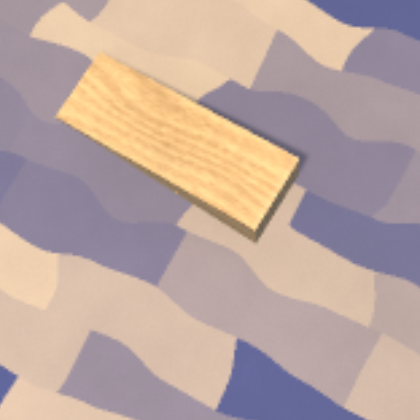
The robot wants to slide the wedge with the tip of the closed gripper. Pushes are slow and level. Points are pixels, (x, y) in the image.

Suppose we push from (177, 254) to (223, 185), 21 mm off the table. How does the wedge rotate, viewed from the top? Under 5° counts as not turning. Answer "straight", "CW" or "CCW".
CCW
